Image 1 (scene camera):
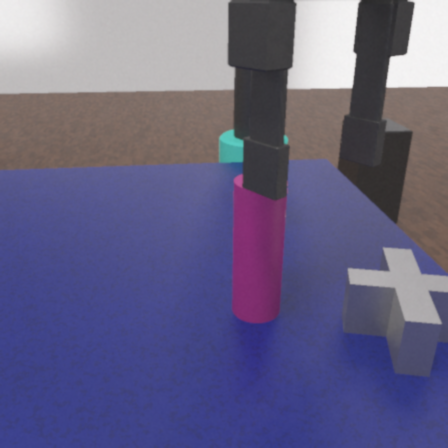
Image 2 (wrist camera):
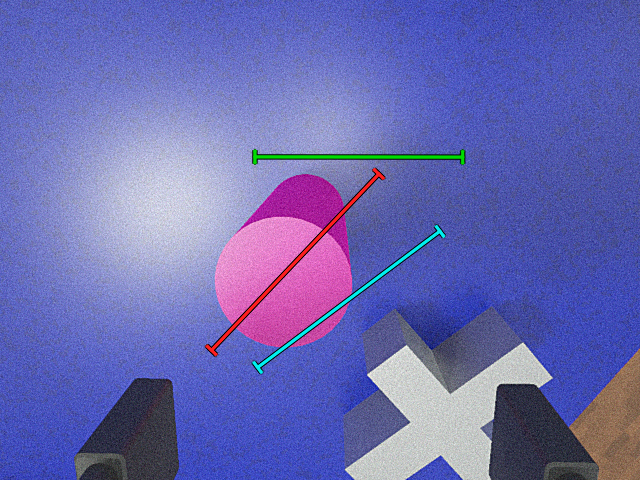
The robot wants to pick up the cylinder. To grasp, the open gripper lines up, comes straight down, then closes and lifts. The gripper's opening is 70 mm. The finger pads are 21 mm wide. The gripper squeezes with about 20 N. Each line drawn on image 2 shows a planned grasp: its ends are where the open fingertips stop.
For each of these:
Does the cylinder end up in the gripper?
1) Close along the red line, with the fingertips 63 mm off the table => Yes
